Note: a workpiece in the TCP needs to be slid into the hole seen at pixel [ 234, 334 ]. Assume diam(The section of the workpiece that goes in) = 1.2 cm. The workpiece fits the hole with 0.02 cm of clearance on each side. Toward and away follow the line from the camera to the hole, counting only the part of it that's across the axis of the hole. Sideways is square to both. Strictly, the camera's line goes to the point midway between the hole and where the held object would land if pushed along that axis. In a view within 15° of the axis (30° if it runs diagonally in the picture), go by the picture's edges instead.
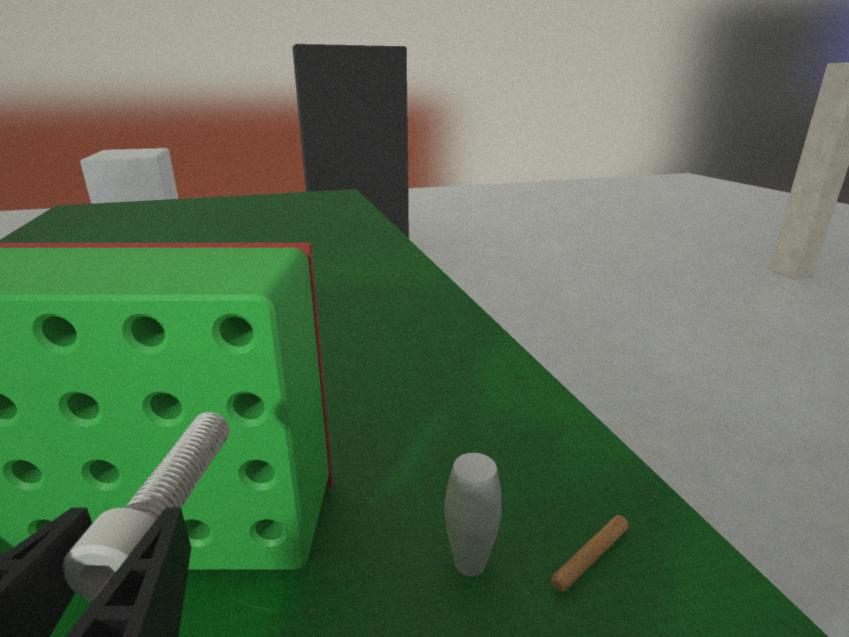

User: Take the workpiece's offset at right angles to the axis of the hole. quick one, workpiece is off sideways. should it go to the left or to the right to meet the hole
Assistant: to the left
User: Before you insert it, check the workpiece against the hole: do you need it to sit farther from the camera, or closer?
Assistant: Closer
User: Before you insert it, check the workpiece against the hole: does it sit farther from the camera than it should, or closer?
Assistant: Farther
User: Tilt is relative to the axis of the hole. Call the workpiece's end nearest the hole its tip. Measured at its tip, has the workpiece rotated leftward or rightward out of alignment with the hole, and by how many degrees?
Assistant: Rightward, 2.6°
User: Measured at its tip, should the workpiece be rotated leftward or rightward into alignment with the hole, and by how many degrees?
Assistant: Leftward, 2.6°
